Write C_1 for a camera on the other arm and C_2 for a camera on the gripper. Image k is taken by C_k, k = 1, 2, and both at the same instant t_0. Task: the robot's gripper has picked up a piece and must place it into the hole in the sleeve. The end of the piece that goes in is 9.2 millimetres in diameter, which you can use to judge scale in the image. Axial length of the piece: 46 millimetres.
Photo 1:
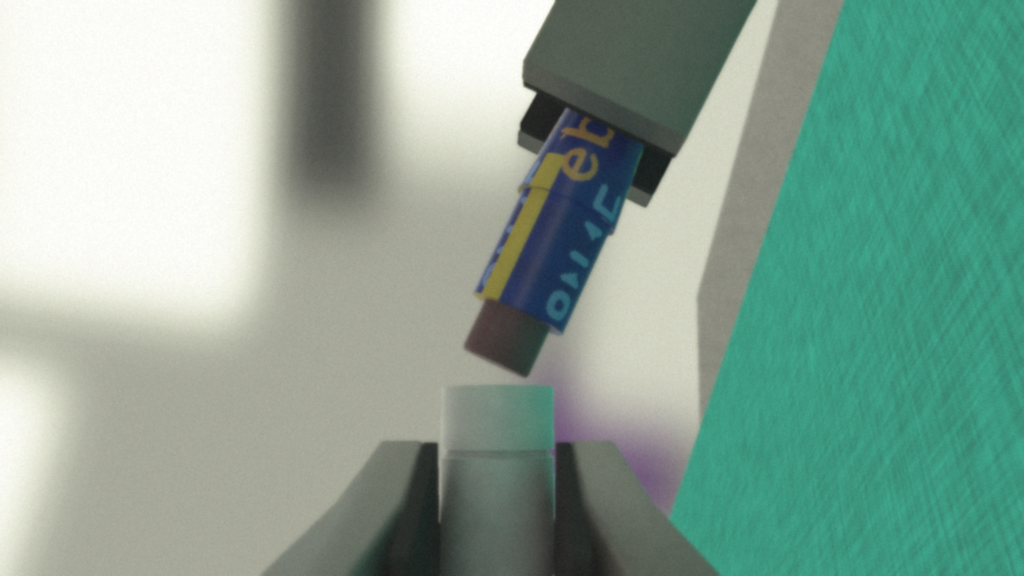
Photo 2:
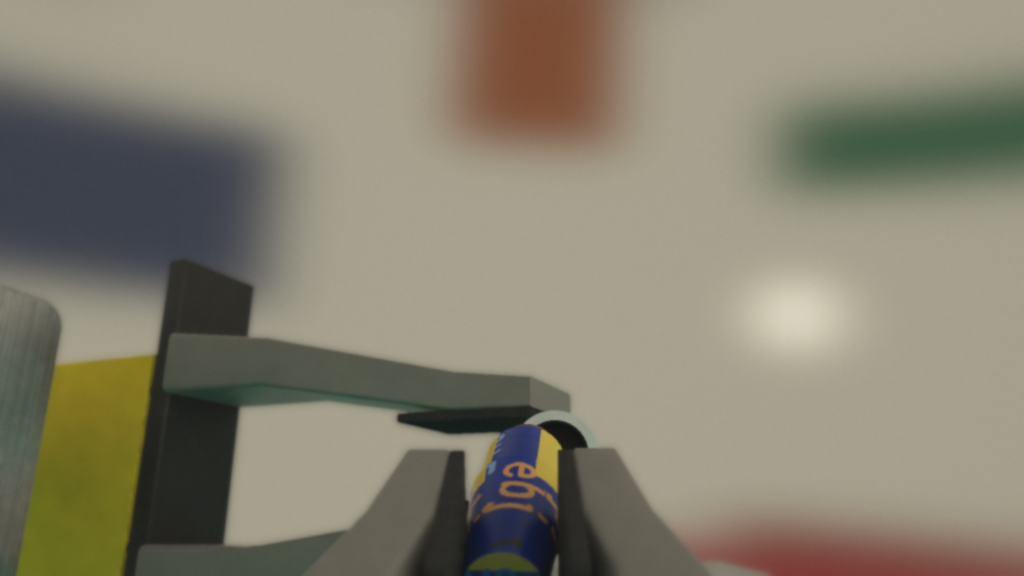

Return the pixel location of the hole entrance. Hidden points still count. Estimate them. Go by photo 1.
(497, 387)

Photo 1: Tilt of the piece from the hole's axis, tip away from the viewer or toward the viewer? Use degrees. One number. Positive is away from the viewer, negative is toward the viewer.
1.3

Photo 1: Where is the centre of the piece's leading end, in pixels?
(494, 363)

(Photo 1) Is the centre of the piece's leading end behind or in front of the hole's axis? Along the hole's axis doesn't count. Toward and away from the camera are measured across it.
in front

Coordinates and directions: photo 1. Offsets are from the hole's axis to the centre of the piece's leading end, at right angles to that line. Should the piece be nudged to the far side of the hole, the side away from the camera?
Yes

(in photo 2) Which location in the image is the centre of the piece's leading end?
(528, 450)

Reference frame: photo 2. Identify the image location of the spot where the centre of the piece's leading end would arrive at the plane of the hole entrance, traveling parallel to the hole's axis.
(528, 451)

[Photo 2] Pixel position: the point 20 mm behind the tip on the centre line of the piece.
(519, 498)

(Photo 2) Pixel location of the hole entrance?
(554, 453)

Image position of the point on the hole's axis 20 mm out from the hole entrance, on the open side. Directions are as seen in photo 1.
(497, 237)

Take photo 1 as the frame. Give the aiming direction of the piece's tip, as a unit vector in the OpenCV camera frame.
[-0.42, 0.90, -0.14]

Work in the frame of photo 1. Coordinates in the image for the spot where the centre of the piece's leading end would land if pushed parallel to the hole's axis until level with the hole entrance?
(494, 385)

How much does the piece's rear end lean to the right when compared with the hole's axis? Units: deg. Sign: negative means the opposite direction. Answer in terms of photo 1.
25.1

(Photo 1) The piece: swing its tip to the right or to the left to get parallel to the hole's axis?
right

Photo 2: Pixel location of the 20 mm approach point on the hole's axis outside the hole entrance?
(552, 439)

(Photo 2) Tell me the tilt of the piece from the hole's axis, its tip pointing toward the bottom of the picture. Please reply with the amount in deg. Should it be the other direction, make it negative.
-25.1

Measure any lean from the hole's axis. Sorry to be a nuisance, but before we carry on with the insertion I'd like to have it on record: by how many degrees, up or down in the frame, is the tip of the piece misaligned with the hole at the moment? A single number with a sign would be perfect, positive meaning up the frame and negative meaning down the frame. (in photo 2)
+25.1°

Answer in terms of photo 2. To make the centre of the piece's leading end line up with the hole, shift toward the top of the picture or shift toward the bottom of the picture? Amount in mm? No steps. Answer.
0.4 mm down

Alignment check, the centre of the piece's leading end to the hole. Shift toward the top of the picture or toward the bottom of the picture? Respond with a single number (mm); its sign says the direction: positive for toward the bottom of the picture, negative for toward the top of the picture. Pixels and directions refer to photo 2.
0.4
